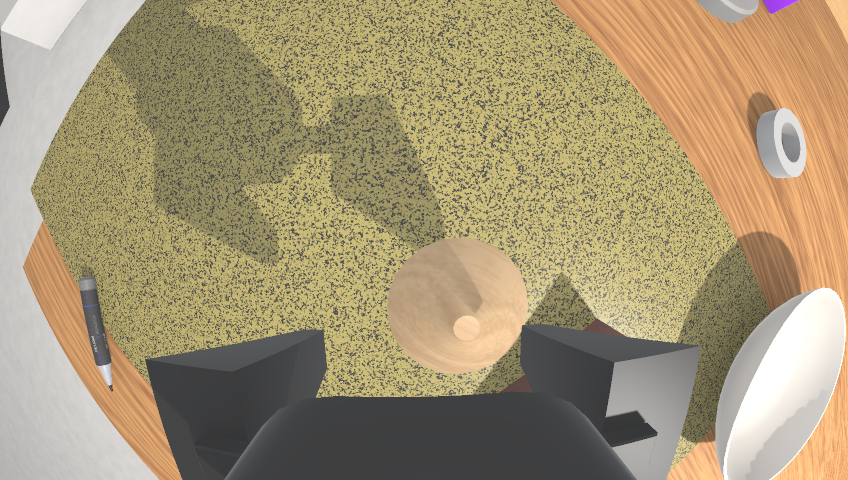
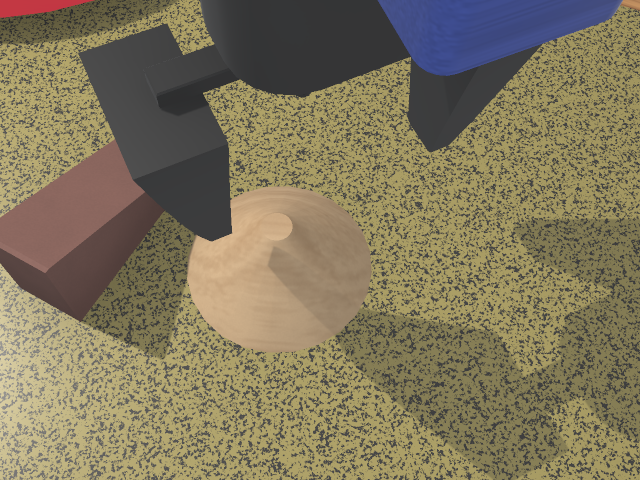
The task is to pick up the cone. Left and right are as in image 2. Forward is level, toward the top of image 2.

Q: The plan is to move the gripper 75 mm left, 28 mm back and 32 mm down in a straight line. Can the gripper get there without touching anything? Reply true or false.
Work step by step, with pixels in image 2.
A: Path of the gripper's tip: [323, 174] to [128, 278]
Height above the table: 57 mm to 25 mm
After 53 mm, a finger hits the wedge at [57, 261].
Answer: false
